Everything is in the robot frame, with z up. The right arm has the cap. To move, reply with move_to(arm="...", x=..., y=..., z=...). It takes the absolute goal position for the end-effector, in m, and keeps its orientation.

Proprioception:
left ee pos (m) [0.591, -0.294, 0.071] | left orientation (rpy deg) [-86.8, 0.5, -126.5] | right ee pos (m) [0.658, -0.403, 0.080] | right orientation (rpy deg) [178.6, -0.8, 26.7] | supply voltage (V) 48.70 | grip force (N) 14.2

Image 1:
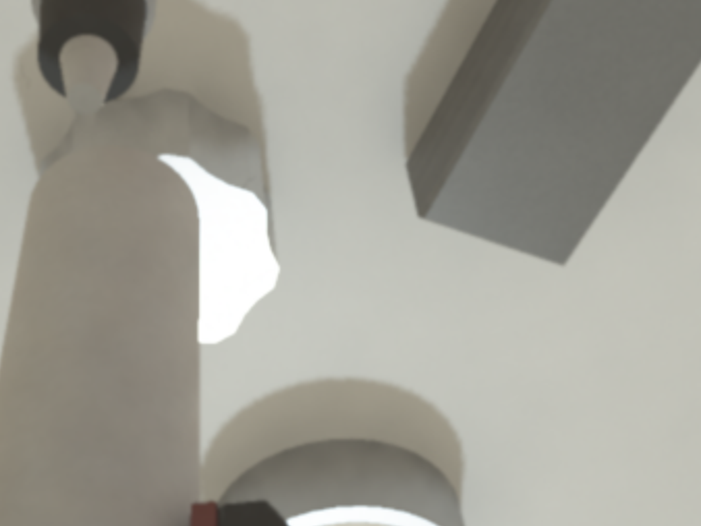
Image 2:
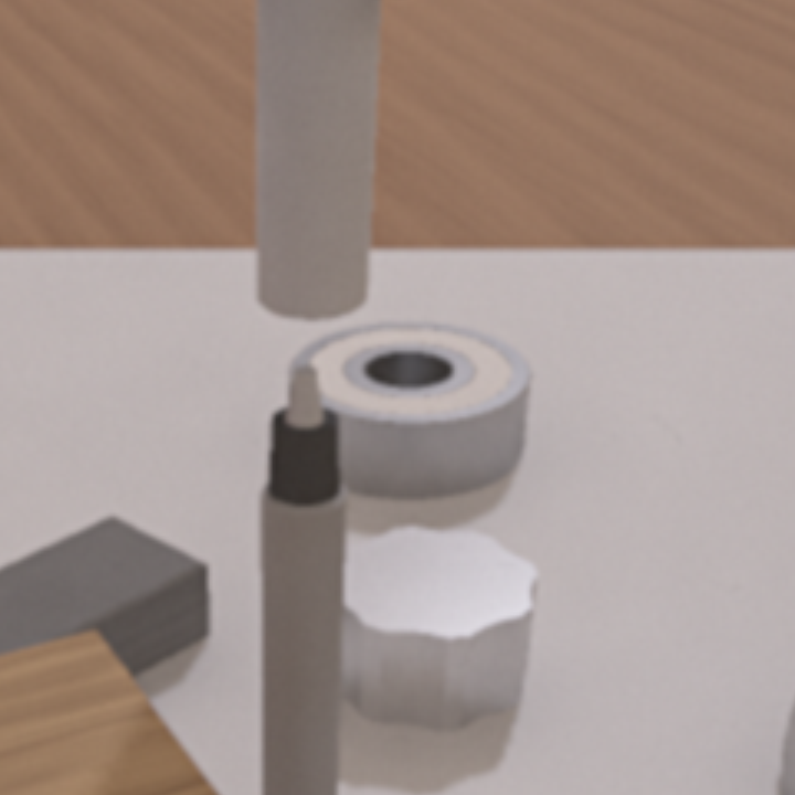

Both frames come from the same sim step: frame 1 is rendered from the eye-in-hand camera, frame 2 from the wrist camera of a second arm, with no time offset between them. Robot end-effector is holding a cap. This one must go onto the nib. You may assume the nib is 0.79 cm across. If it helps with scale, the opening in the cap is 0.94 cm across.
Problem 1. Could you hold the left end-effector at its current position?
move_to(arm="left", x=0.591, y=-0.294, z=0.071)
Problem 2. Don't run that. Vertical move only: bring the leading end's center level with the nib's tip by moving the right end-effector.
move_to(arm="right", x=0.658, y=-0.403, z=0.075)
